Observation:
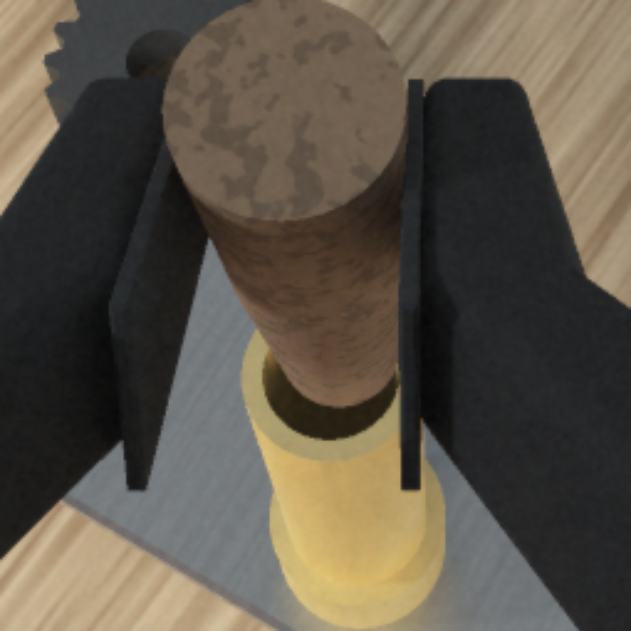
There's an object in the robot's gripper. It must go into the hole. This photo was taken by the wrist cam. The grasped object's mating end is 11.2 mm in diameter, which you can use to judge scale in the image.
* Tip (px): (340, 347)
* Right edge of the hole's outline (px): (399, 359)
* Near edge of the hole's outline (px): (342, 438)
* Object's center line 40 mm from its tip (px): (294, 148)
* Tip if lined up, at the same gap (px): (316, 294)
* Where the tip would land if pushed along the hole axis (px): (352, 420)

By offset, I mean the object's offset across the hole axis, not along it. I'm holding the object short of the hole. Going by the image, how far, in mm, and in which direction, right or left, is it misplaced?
1.0 mm, right

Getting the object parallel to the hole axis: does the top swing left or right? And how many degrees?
Right, 1.1°

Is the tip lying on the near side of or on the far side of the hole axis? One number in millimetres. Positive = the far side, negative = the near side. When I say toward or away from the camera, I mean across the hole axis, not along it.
-4.4

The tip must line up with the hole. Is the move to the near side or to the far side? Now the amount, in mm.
Far side, 4.4 mm

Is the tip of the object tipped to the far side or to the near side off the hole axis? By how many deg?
Far side, 5.0°

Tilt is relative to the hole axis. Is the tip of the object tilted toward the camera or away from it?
away
